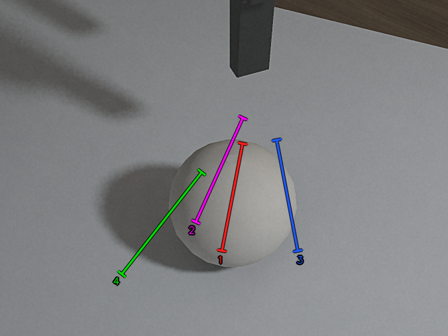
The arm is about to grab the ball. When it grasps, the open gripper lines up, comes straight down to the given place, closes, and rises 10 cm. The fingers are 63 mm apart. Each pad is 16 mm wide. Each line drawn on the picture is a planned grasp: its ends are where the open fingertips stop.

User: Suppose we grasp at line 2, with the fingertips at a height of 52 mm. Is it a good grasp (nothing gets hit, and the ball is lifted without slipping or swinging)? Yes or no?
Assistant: No
